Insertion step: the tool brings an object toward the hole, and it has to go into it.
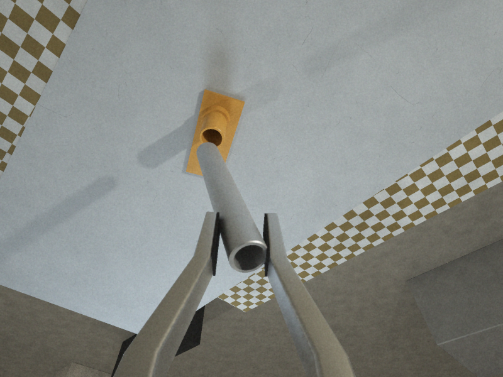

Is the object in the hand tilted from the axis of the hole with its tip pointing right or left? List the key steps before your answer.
Tip at (207, 152)
50 mm back along its center line: (220, 185)
If it were straight, that would be at (197, 198)
The difference has a component of 19.4 px right
At about 1.81 px/mm, that's 19.4 / 1.81 = 10.7 mm
Its back end leans asin(10.7 / 50) = 12° that way, so its tip points left
Final answer: Left

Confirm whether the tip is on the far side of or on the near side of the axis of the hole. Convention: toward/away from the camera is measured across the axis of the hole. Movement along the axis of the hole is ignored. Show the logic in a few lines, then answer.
Tip at (207, 152), hole at (211, 138)
Gap along the axis ≈ 24.0 mm
Pushed straight in, it lands at (211, 136)
Its miss has a component of 1.6 px to the near side
Scale that way ≈ 1.15 px/mm
Offset = 1.6 / 1.15 = 1.4 mm
Final answer: Near side

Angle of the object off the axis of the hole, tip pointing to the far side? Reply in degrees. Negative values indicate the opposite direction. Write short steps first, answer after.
Tip at (207, 152)
50 mm back along its center line: (220, 185)
If it were straight, that would be at (197, 198)
The difference has a component of 15.4 px to the near side
At about 1.38 px/mm, that's 15.4 / 1.38 = 11.2 mm
Its back end leans asin(11.2 / 50) = 13° that way, so its tip points to the far side
Final answer: 13
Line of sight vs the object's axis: 22°
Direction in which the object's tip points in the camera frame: [-0.27, -0.46, 0.84]
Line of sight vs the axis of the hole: 29°
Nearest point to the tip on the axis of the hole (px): (208, 154)
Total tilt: 18°
